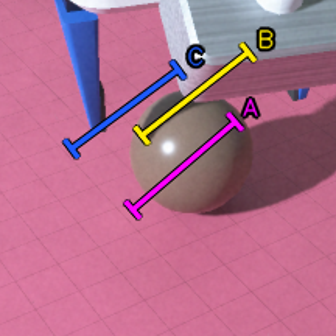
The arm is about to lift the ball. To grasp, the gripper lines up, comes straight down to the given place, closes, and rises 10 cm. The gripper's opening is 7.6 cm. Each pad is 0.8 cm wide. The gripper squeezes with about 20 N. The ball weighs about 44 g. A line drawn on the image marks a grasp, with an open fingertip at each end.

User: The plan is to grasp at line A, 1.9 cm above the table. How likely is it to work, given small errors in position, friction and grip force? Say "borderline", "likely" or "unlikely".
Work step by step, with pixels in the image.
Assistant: Open fingertips: (132, 209) and (235, 121)
Way in: clear.
The fingers overlap it by 3.3 cm from their tips.
Width at the pads: 5.1 cm
Once gripped, the pads press on it head-on.
Weight: about 44 g
Center of mass: (191, 151), 0.2 cm horizontally from the middle of where it's gripped
The pads can hold that.
Answer: likely
